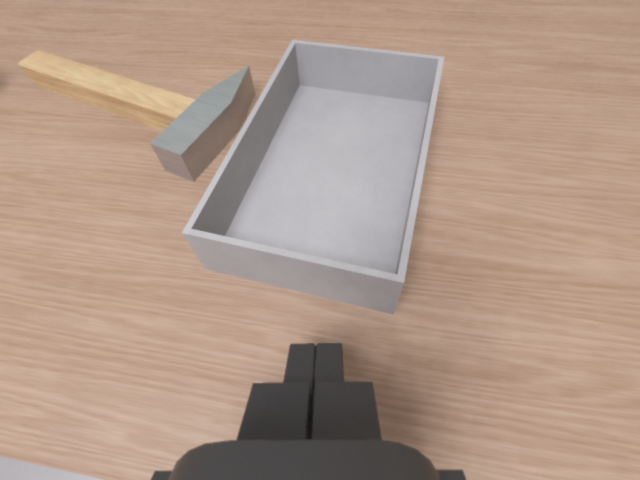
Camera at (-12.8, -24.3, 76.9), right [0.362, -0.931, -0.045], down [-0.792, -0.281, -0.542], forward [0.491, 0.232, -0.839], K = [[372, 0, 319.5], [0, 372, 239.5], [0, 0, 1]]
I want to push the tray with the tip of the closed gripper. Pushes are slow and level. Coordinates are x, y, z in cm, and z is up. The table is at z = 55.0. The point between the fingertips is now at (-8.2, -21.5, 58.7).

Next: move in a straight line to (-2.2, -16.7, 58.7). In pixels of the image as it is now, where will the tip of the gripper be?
(278, 228)

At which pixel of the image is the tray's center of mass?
(334, 161)

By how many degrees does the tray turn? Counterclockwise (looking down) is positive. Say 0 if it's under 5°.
-6

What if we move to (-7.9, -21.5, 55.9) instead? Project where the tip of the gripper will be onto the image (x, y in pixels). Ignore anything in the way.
(320, 360)

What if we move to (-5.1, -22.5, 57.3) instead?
(354, 311)

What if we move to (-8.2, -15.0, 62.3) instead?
(178, 277)
